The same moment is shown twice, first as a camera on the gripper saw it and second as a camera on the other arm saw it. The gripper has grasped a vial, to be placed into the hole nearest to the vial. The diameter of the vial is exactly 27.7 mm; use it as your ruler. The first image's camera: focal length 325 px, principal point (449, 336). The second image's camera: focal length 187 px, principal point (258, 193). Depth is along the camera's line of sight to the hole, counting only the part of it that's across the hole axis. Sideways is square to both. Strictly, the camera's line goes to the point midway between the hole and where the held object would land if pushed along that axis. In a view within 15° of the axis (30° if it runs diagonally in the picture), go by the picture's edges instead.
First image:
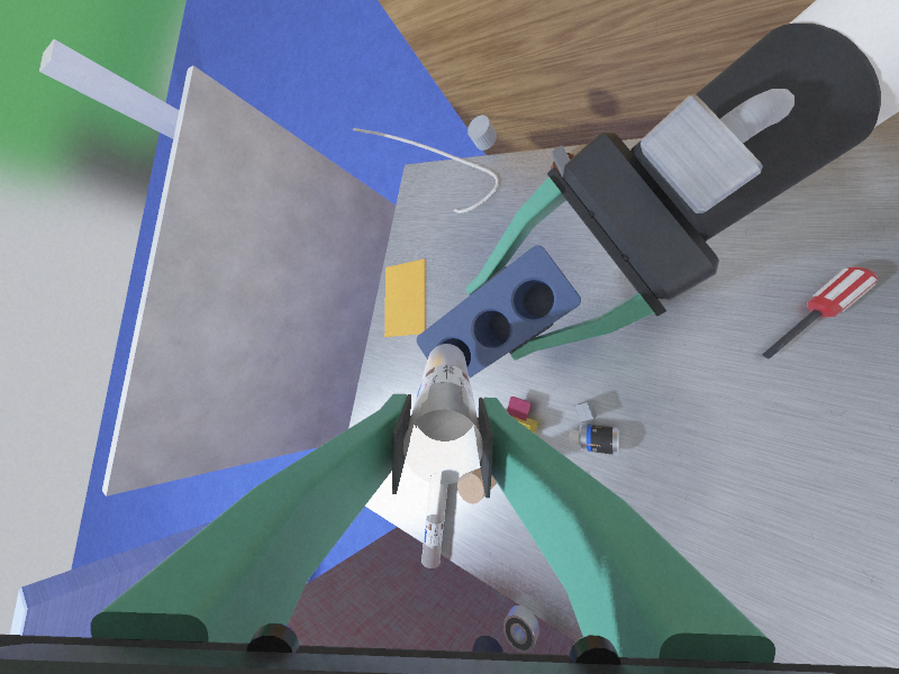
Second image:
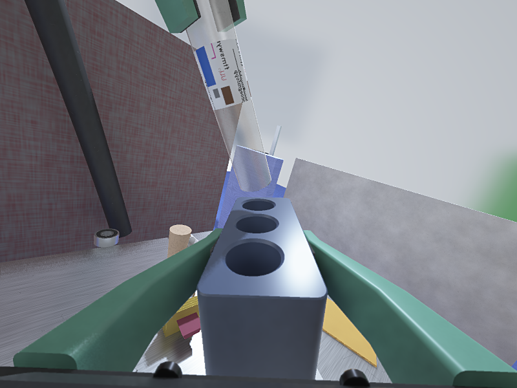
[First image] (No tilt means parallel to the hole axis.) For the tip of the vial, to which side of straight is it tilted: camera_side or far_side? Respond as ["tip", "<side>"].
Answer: ["tip", "far_side"]
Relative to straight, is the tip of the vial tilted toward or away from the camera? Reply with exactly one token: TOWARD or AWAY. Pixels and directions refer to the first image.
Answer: AWAY
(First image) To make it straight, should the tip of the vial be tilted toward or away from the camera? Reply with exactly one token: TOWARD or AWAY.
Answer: TOWARD
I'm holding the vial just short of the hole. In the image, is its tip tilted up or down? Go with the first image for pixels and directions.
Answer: Up
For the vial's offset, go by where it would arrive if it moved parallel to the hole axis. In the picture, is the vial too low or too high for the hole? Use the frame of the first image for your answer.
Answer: It's too low in the picture.
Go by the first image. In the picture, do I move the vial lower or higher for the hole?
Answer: Move it higher in the picture.
